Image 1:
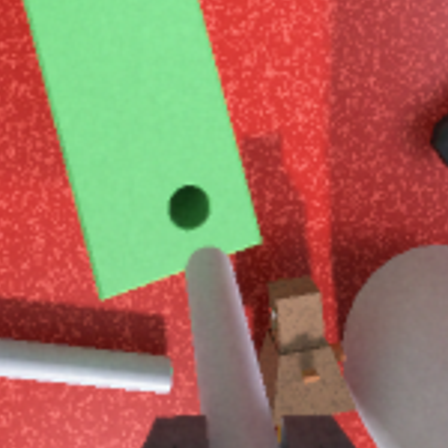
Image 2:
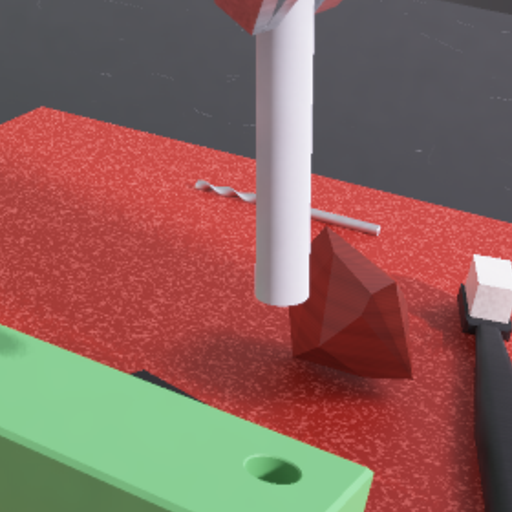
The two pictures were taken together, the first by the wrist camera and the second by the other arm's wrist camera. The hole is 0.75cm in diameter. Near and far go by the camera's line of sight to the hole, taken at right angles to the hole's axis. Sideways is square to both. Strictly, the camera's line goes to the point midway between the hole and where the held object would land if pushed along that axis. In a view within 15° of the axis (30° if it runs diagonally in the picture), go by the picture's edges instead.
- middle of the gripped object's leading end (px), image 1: [209, 272]
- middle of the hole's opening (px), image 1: [189, 207]
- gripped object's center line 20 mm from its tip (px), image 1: [223, 347]
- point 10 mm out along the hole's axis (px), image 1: [201, 235]
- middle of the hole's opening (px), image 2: [272, 469]
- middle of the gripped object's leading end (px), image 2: [281, 295]
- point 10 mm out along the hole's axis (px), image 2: [287, 406]
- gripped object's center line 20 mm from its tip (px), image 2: [283, 151]
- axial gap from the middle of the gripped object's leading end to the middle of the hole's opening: 26.0 mm
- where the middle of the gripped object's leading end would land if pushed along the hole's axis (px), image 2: [244, 464]
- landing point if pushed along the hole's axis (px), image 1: [175, 191]
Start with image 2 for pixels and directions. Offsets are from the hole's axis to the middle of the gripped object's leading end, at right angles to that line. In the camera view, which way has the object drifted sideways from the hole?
To the left
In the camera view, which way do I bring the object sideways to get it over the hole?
To the right
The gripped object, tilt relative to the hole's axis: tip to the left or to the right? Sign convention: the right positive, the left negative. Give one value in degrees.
+10.2
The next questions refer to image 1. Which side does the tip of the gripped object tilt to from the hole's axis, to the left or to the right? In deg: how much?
right, 5.1°
